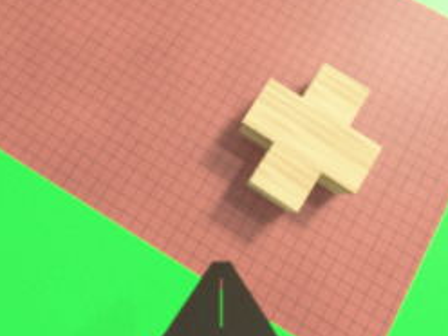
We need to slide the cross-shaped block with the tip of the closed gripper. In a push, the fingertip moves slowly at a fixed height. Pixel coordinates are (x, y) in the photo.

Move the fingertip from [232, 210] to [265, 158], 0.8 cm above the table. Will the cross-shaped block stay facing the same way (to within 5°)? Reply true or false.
false
